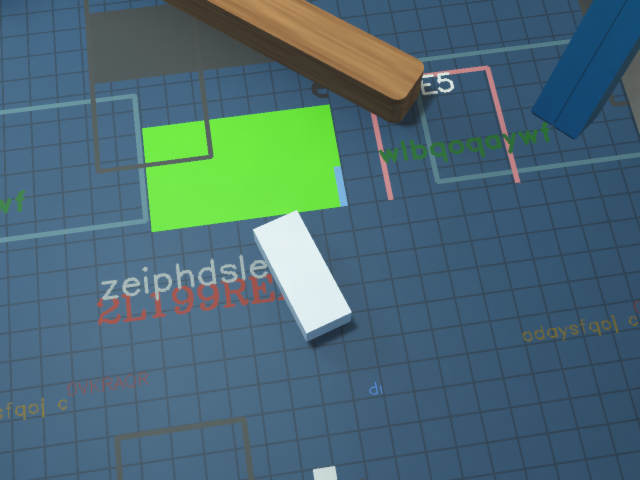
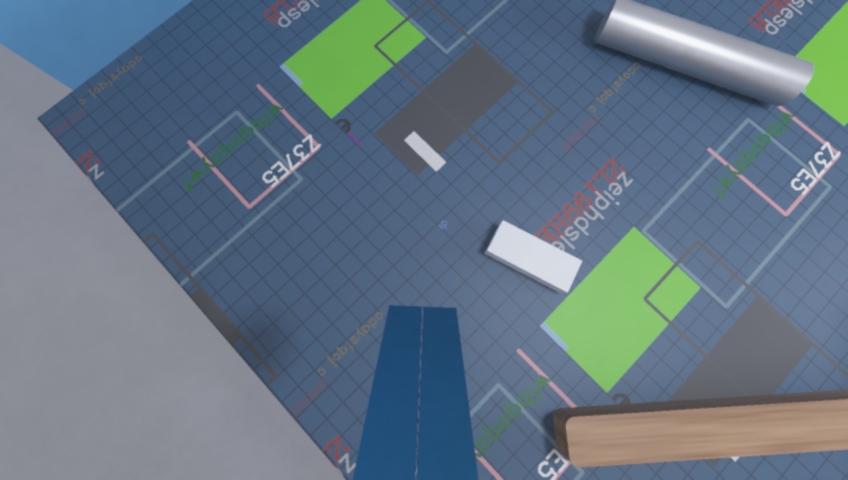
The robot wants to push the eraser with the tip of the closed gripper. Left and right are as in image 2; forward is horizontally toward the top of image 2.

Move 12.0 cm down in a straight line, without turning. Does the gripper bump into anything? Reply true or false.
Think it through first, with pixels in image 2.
Path of the gripper's tip: (421, 340) to (421, 327)
Height above the table: 16.5 cm to 4.4 cm
Nothing is in the way.
Answer: false
